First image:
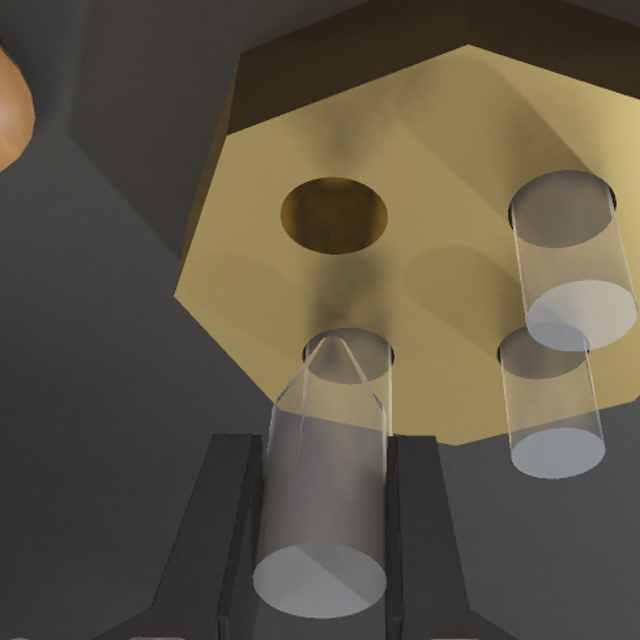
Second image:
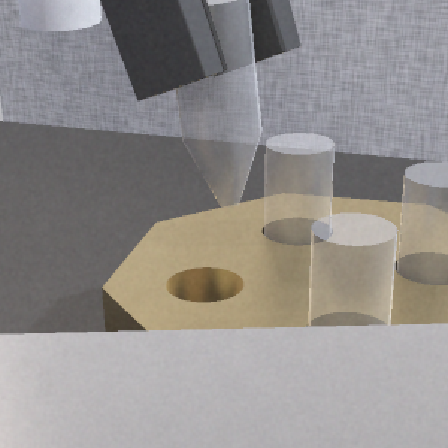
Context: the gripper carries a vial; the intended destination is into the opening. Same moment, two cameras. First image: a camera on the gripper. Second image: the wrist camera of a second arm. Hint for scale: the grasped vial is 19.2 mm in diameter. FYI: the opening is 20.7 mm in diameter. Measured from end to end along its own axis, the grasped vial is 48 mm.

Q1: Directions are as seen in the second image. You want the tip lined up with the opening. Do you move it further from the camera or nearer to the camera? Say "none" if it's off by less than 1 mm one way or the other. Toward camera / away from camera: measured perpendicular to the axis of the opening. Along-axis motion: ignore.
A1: further
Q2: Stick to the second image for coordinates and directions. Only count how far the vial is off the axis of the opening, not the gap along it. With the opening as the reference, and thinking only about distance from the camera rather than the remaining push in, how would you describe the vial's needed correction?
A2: Further from the camera
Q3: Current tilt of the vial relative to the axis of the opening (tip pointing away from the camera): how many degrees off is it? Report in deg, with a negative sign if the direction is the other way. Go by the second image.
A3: -5
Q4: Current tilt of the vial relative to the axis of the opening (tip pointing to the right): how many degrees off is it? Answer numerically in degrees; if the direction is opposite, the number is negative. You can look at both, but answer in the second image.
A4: 6
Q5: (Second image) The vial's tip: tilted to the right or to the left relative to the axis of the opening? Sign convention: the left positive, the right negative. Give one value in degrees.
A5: -6
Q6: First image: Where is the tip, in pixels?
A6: [332, 345]
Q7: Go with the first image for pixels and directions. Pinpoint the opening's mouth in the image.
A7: [334, 217]
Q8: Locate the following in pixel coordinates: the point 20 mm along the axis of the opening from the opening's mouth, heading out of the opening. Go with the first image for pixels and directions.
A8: [330, 295]
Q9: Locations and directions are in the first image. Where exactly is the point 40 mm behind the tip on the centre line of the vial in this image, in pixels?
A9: [322, 533]
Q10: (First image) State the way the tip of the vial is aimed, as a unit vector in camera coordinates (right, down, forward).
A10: [-0.01, -0.64, 0.77]
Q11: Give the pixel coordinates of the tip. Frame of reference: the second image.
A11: [229, 204]
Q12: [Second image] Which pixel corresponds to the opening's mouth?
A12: [205, 284]
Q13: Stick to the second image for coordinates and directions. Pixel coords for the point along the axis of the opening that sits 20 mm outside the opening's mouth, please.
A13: [203, 213]
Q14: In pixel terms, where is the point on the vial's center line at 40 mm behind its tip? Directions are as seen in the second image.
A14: [211, 38]
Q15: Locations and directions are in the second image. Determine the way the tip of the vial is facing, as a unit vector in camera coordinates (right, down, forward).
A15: [0.12, 0.91, 0.39]
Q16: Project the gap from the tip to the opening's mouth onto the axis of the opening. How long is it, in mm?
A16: 25 mm
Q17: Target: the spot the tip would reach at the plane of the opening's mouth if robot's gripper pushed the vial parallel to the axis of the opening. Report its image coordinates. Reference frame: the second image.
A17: [230, 293]
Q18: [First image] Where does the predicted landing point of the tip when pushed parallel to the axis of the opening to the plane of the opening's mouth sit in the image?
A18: [336, 248]
